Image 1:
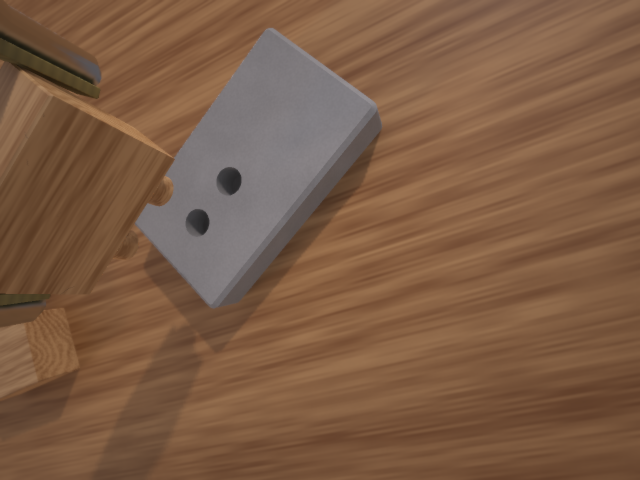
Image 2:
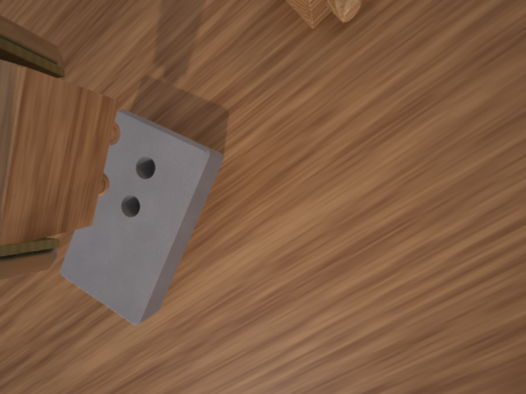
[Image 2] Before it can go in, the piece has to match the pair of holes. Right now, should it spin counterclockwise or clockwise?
clockwise
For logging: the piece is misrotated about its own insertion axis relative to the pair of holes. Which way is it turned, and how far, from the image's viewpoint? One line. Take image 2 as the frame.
counterclockwise 6.8 degrees
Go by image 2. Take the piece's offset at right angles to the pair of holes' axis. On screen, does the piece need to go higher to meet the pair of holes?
No
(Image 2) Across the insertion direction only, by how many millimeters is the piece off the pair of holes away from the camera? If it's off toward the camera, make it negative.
-3.3 mm
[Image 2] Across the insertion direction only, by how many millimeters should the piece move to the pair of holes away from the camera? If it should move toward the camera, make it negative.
+3.3 mm
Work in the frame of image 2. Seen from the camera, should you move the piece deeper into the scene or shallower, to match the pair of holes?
Deeper
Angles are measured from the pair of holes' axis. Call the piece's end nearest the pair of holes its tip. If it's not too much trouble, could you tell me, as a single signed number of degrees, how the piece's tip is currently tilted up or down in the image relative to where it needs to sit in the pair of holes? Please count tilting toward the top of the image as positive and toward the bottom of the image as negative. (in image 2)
+4.5°
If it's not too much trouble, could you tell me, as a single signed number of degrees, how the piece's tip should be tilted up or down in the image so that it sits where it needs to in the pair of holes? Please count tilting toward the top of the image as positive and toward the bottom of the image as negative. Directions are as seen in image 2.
-4.5°
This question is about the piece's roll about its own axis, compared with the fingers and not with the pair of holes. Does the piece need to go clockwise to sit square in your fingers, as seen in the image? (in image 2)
No
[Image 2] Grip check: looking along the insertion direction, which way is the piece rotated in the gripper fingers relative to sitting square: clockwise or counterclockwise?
Clockwise
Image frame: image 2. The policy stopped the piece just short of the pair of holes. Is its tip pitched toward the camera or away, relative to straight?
Its tip is pitched away from the camera.
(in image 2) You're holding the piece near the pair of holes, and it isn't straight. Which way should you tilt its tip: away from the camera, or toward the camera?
toward
